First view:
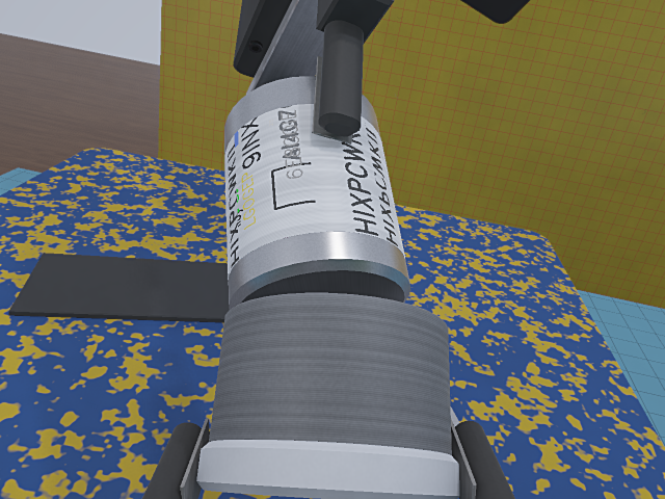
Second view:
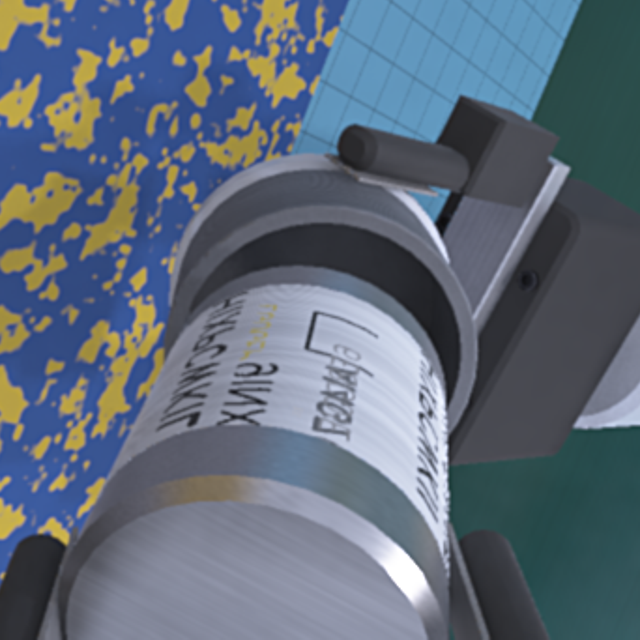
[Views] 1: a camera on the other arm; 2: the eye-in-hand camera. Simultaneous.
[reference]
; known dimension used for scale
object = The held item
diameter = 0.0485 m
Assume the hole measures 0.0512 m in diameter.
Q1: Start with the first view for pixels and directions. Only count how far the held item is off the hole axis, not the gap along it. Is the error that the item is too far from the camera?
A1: Yes

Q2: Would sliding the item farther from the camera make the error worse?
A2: Yes

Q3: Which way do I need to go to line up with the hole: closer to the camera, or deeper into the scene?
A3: Closer to the camera.

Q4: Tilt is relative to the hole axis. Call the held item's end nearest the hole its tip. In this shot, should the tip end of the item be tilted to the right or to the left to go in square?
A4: It should be tilted to the left.

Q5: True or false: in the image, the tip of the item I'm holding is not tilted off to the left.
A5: True

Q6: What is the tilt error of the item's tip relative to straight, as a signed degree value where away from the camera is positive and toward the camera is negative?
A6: -6°

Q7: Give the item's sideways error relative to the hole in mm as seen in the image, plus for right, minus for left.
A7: -4.0 mm

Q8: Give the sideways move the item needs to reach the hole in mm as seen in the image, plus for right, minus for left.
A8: +4.0 mm
